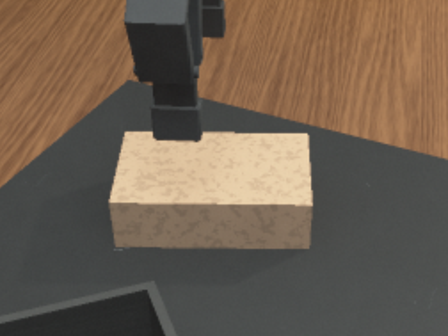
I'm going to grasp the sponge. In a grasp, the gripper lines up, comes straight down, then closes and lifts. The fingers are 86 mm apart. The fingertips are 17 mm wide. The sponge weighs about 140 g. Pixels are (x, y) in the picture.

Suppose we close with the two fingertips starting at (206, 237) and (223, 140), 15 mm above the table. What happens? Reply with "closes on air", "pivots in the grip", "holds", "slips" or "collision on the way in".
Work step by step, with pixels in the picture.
Way in: clear.
The fingers overlap it by 12 mm from their tips.
Width at the pads: 64 mm
Once gripped, the pads press on it head-on.
Weight: about 140 g
Center of mass: (214, 188), 1 mm horizontally from the middle of where it's gripped
The pads can hold that.
Answer: holds
